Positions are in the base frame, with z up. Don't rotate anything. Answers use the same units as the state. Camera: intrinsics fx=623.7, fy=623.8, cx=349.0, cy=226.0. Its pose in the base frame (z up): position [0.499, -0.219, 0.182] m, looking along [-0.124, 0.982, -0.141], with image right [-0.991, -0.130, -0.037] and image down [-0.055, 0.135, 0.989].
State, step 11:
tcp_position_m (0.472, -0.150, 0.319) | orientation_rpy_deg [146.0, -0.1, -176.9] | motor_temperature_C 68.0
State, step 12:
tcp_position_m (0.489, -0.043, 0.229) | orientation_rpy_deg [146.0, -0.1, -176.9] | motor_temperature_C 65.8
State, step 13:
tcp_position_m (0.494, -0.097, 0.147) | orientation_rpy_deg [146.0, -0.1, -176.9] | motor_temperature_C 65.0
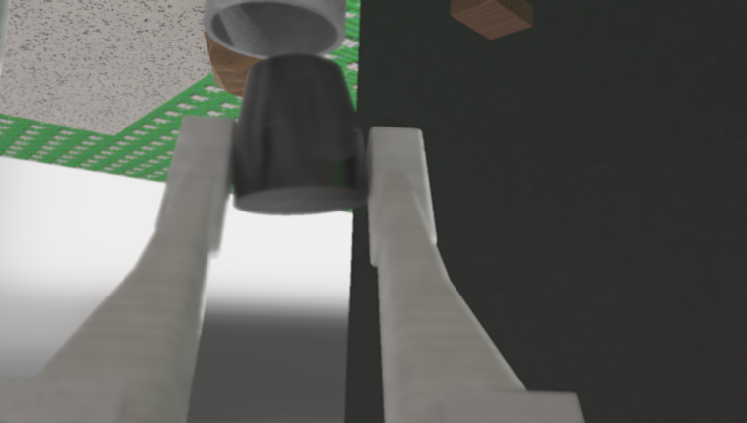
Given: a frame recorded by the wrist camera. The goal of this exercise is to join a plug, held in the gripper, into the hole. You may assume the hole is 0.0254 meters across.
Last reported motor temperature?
65.0 C
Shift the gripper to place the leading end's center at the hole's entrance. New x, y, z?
(0.498, -0.095, 0.138)
